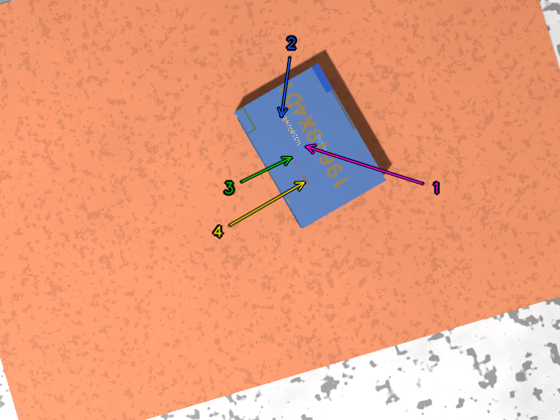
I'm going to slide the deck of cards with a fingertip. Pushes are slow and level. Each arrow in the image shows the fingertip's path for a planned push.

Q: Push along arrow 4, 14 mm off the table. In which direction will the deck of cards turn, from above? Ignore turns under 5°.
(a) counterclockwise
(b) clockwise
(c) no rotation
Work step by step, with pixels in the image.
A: The push goes from (229, 225) to (304, 182).
In the image, it goes mostly right.
The center of mass is at (308, 146).
The push's line passes below the center of mass.
Pushing right, below the center of mass, turns it counterclockwise.
Answer: a
